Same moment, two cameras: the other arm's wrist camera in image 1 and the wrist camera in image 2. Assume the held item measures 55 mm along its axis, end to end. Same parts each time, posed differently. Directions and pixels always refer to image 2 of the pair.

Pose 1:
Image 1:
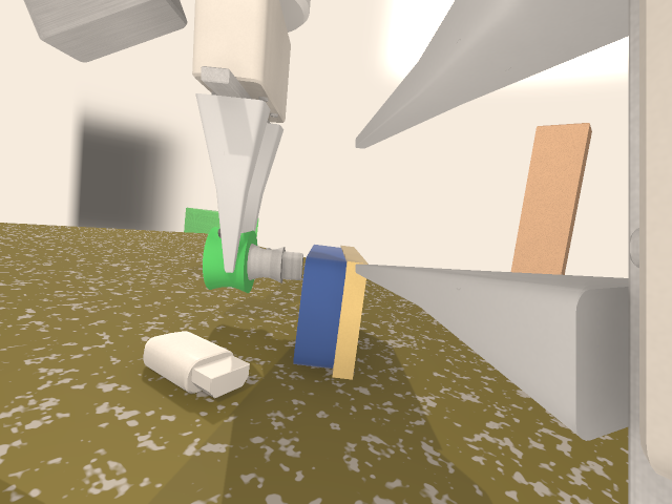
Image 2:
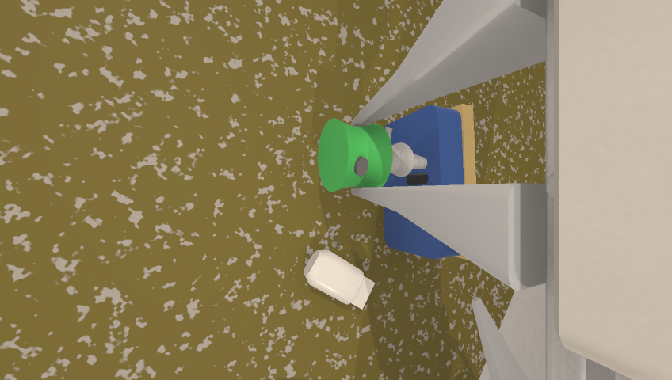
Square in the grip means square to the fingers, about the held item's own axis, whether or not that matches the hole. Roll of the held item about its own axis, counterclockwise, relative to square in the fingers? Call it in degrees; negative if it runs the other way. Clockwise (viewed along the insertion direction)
-21
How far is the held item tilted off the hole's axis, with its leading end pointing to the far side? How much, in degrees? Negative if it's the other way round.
-2

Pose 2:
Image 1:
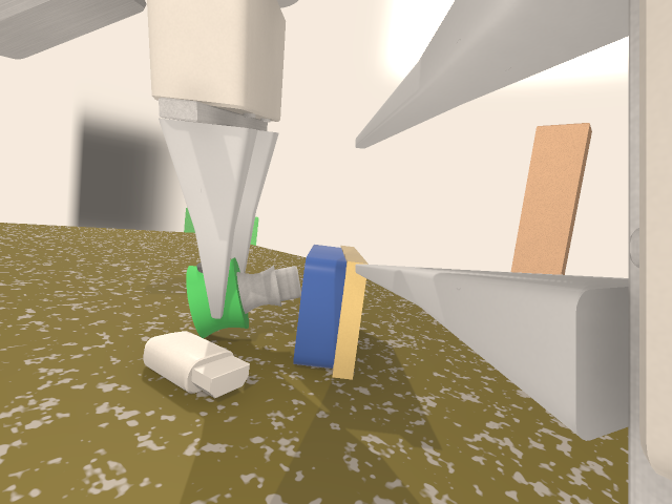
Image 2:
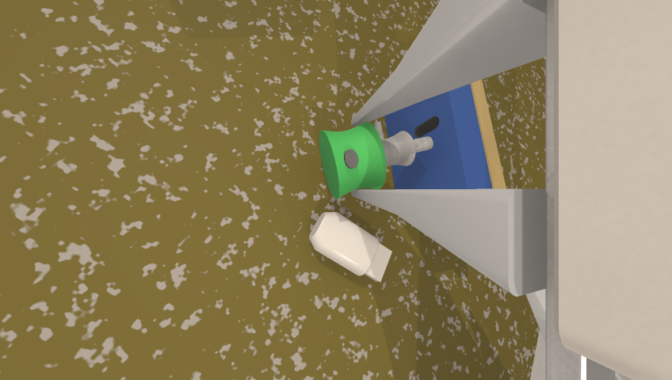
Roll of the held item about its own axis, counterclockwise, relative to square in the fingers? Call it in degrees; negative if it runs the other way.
-2
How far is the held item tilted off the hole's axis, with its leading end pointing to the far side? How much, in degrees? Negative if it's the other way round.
-10

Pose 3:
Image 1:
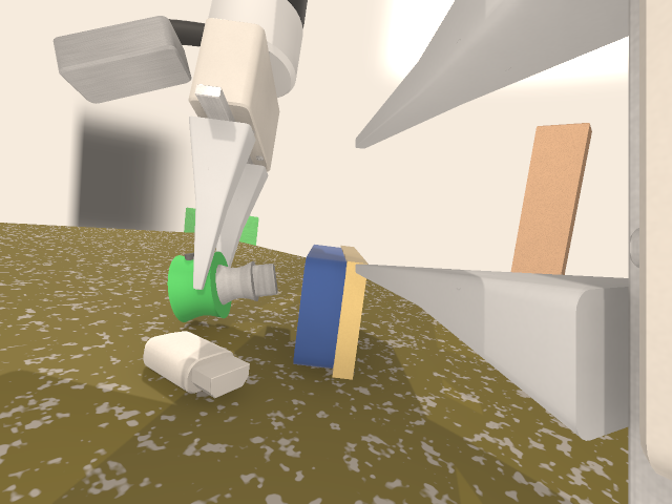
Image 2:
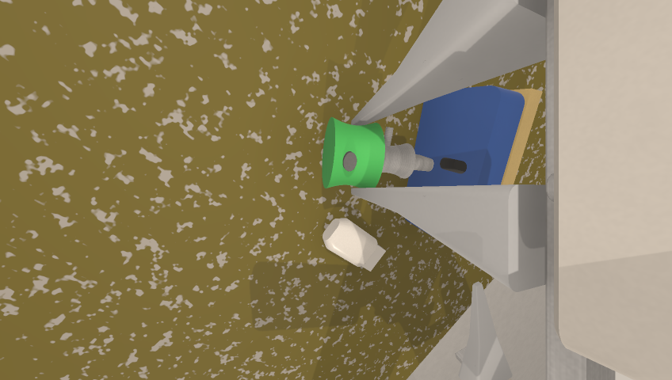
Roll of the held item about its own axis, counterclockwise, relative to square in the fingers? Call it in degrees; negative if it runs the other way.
-17
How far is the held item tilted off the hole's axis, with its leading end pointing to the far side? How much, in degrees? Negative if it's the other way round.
-13

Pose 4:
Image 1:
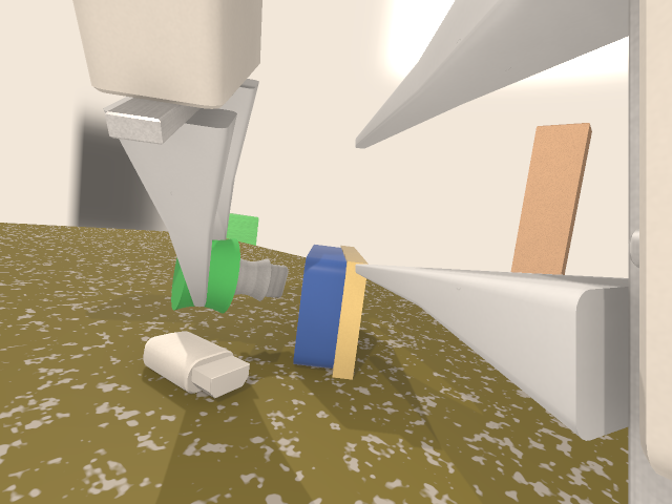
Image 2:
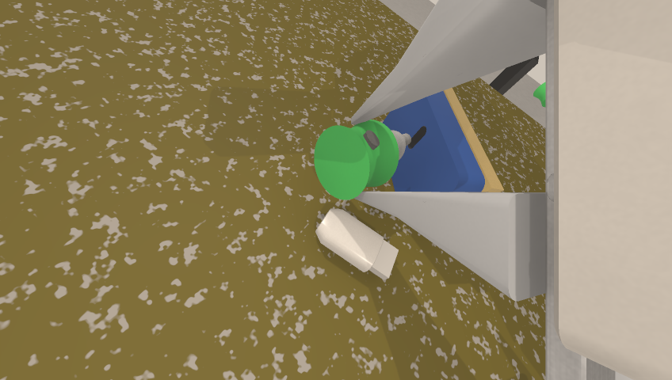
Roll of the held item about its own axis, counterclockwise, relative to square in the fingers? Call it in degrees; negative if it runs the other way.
27
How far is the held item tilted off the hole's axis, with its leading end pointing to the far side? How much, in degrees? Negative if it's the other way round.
27

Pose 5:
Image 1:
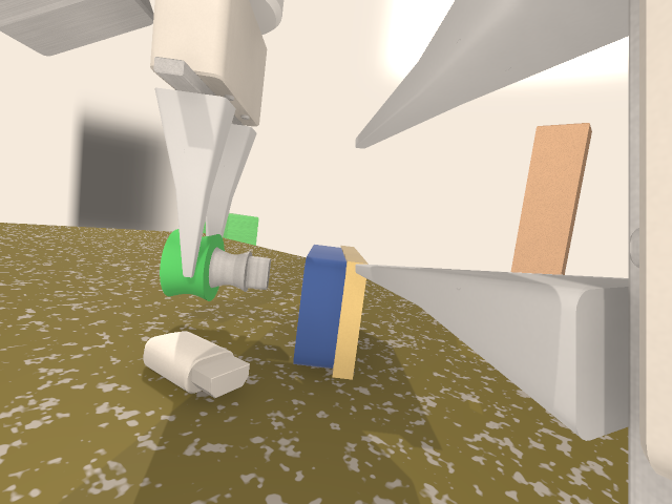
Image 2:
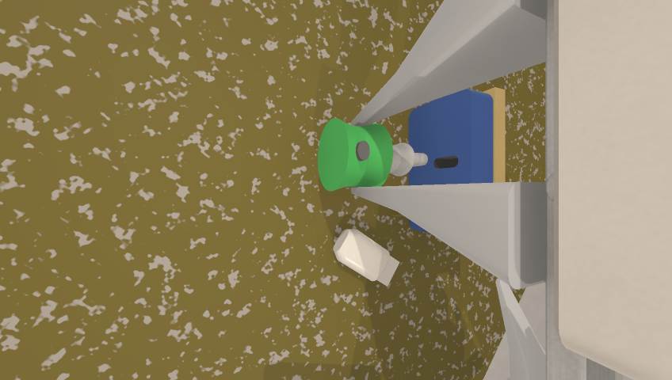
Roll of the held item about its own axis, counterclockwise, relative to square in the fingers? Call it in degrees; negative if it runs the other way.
0
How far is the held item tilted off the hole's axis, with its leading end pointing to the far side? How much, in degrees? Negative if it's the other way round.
0
